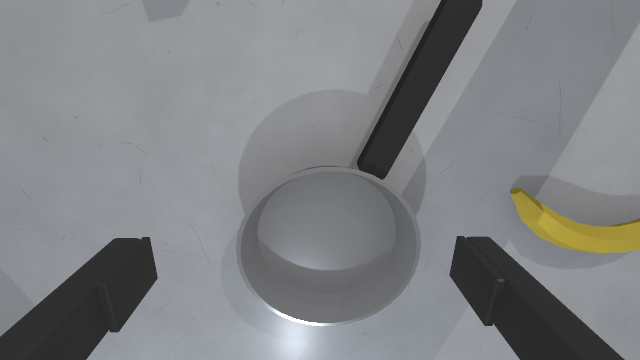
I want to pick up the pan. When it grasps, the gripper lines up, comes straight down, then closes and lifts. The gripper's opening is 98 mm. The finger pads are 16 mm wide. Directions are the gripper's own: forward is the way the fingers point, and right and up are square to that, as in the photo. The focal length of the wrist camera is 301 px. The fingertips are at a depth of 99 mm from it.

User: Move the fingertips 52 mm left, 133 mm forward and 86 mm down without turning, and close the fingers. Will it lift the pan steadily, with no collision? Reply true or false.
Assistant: false

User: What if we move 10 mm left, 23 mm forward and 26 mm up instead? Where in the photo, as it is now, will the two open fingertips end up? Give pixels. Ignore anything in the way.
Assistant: (145, 160) and (410, 162)

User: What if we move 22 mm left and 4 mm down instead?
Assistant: (87, 268) and (386, 265)
